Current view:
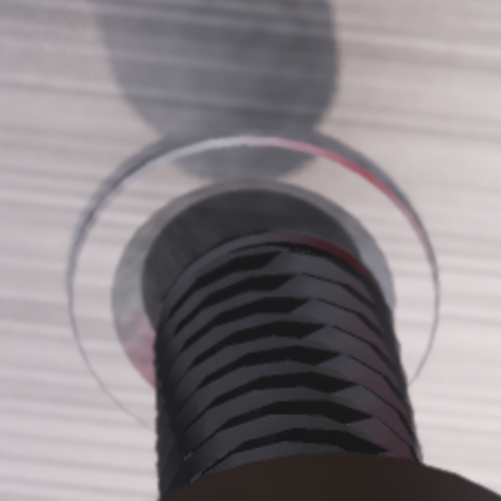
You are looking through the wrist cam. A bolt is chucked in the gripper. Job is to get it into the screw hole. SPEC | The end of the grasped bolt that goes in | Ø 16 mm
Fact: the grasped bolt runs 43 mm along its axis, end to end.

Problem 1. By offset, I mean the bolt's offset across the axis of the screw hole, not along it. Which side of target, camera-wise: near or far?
Near.
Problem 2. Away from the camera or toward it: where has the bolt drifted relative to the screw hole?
Toward it
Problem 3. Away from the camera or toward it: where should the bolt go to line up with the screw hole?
Away from it
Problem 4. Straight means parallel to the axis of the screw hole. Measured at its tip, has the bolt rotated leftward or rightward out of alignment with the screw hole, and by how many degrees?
Leftward, 5°
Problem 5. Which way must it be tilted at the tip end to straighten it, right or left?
right
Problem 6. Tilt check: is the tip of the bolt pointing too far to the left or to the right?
left
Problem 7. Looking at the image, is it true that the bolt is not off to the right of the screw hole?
No
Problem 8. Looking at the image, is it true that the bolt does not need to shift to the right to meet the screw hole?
Yes
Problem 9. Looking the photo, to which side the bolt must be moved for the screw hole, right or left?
Left
